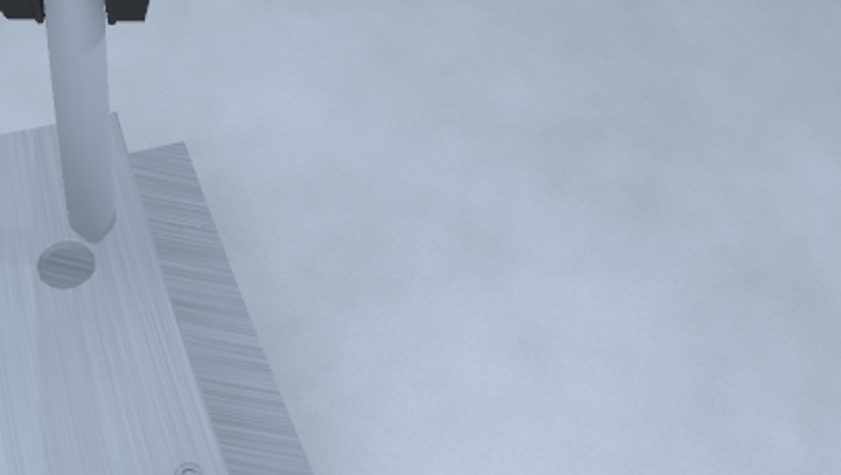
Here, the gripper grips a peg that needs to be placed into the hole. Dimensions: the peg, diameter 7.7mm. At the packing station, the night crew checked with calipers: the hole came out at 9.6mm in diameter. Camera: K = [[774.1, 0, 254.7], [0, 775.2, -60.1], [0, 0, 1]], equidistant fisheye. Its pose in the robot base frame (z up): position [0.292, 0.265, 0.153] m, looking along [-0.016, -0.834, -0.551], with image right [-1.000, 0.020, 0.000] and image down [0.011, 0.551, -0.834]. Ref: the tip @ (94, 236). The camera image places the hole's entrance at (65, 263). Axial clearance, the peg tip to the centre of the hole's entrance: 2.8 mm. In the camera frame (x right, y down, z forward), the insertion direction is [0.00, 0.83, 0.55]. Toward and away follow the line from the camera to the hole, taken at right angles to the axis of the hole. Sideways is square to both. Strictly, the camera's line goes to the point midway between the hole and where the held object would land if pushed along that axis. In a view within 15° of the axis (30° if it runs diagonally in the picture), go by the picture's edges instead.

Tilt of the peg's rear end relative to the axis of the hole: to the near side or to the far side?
far side

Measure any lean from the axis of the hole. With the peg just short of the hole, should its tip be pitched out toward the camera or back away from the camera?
Back away from the camera

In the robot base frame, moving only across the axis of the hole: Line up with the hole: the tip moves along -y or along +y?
+y

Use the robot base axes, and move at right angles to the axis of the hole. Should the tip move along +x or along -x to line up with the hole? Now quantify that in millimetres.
+x, 4.8 mm

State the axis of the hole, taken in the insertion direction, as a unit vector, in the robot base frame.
[0.00, 0.00, -1.00]

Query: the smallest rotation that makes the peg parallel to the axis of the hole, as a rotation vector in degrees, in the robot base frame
[-4, 5, 0]

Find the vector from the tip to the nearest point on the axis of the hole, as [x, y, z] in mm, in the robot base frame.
[4.8, 3.8, 0.0]

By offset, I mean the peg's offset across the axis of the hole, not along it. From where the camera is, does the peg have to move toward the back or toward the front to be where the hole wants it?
front

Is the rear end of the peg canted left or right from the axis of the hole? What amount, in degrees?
right, 6°

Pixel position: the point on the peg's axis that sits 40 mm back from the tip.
(77, 45)

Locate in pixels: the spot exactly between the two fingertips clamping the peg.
(81, 4)

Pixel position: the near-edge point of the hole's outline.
(72, 286)

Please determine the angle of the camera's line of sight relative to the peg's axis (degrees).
38°

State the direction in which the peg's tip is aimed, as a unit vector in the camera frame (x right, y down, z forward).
[-0.08, 0.87, 0.50]

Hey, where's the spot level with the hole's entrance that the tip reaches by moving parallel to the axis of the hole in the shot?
(96, 245)

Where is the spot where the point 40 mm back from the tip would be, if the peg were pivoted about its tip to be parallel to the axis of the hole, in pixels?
(50, 56)
